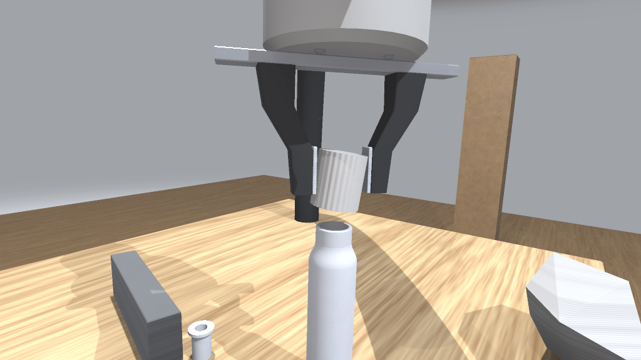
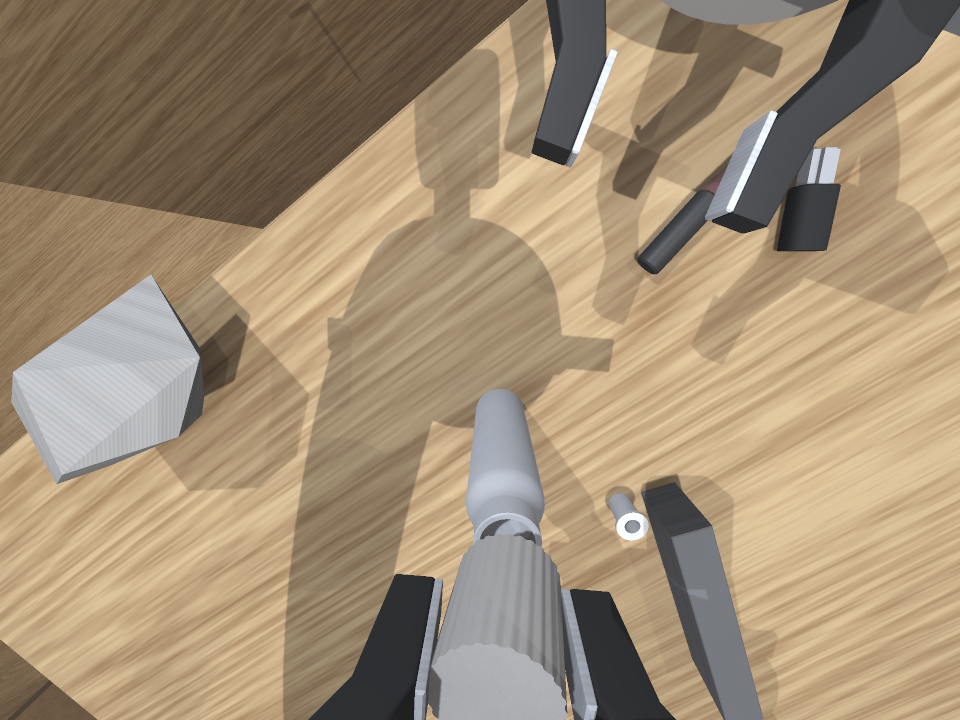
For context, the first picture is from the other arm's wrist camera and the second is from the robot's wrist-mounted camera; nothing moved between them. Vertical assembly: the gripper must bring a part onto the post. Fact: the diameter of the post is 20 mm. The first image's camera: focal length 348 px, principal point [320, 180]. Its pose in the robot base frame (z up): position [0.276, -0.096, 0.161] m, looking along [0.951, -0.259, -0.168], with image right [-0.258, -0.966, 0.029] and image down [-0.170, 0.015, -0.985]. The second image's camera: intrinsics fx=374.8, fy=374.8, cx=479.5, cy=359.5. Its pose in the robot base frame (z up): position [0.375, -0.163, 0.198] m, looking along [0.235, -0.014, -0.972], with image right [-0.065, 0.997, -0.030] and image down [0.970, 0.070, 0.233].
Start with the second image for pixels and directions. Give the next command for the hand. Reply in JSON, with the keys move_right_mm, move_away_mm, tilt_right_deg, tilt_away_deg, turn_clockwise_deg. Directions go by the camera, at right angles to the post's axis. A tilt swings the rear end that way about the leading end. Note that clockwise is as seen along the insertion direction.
{"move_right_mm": 0.2, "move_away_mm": -1.5, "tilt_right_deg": 8, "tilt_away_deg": 2, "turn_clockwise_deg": 0}
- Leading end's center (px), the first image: [333, 205]
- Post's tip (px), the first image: [334, 226]
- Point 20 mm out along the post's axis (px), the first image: [335, 190]
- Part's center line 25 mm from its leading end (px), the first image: [341, 161]
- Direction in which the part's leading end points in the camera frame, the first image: [-0.16, 0.98, 0.14]
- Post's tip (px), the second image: [507, 543]
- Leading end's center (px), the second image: [508, 578]
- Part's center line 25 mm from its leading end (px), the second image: [497, 675]
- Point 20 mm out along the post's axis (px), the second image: [511, 603]
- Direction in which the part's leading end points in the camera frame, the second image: [0.17, -0.21, 0.96]
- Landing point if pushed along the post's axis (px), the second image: [507, 548]
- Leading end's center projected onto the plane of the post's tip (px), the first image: [333, 225]
